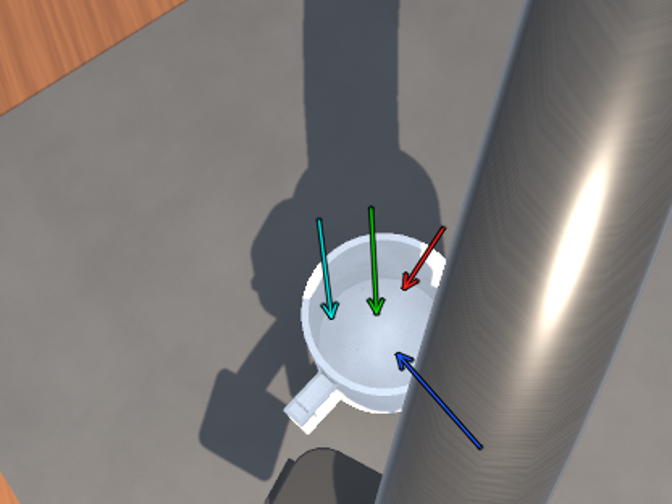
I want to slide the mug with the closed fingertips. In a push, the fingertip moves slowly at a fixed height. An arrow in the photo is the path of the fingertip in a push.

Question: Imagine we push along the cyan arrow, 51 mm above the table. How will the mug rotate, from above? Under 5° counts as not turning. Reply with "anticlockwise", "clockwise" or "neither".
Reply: anticlockwise
